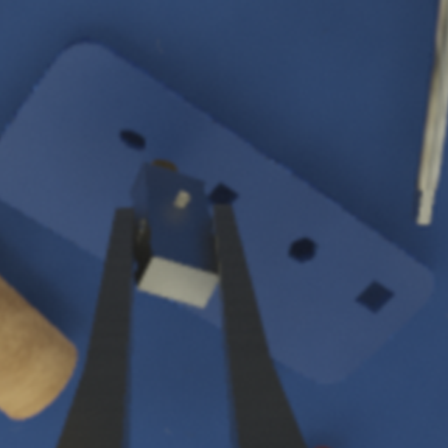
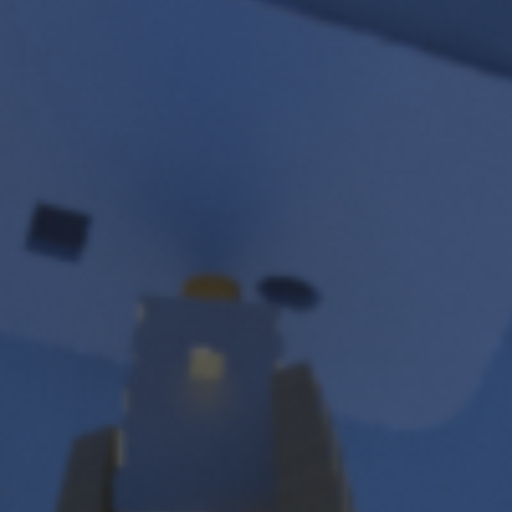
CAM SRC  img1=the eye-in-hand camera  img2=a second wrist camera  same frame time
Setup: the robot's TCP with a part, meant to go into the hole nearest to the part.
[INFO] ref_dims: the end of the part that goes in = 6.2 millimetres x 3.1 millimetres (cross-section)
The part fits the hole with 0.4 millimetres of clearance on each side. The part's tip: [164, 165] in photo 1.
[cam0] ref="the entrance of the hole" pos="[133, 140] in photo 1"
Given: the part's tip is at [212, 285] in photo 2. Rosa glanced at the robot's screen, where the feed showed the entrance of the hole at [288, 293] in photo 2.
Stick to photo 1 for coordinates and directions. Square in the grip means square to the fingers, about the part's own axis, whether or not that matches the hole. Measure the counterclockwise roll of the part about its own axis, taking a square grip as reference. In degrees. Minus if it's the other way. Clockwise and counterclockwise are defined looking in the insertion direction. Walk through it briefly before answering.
Across its tip, its midline runs from [152, 161] to [176, 169]
Square in the fingers, that would run from [151, 166] to [177, 164]
So it's rolled about 24° clockwise
=> -24

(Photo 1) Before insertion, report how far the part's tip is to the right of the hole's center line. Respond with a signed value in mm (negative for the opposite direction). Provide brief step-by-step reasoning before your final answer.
Tip at [164, 165], hole at [133, 140]
Gap along the axis ≈ 2.5 mm
Pushed straight in, it lands at [164, 160]
Its miss has a component of 30.1 px right
Scale that way ≈ 4.38 px/mm
Offset = 30.1 / 4.38 = 6.9 mm
=> 6.9

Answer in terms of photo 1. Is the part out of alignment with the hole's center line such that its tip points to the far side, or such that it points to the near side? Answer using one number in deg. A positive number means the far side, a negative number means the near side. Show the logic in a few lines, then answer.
Tip at [164, 165]
30 mm back along its center line: [174, 240]
If it were straight, that would be at [169, 235]
The difference has a component of 5.7 px to the far side
At about 4.3 px/mm, that's 5.7 / 4.3 = 1.3 mm
Its rear end leans asin(1.3 / 30) = 2° that way, so its tip points to the near side
=> -2

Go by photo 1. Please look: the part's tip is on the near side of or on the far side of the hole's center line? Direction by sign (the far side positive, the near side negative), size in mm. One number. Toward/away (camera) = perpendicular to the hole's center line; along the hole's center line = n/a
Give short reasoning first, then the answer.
Photo 1: tip at [164, 165], hole at [133, 140]
Photo 2: tip at [212, 285], hole at [288, 293]
Let g be the gap along the axis, d the offset away from photo 1's camera, and s the offset to the right in photo 1
s ≈ 6.9 mm
In photo 1 it looks 5.7 mm out along the axis: 0.43 g + 0.9 d - 0.04 s = 5.7
In photo 2 it looks -1.5 mm out along the axis: 0.55 g - 0.81 d + 0.22 s = -1.5
Solving: g = 2.5 mm, d = 5.4 mm
=> 5.4

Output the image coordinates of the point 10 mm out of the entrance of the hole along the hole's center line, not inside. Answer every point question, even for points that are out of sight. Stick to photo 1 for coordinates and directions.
[133, 160]

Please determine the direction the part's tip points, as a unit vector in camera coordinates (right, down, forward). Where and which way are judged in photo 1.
[-0.03, -0.50, 0.86]

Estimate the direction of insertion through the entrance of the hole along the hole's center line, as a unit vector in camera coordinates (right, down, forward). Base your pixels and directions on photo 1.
[-0.01, -0.46, 0.89]

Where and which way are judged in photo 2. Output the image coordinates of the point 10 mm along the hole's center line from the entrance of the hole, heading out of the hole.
[293, 346]

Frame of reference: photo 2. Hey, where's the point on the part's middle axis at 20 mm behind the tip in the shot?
[204, 393]

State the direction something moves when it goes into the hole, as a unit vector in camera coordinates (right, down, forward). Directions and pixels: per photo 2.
[-0.06, -0.58, 0.81]

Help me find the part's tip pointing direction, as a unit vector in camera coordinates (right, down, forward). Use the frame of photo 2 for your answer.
[-0.02, -0.55, 0.83]

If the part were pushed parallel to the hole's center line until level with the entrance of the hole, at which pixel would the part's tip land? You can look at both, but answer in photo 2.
[211, 273]

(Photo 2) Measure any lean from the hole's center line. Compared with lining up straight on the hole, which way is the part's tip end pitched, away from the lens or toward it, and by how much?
Away from the lens, 2°

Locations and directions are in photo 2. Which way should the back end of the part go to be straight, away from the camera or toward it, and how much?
Away from the camera, 2 degrees.
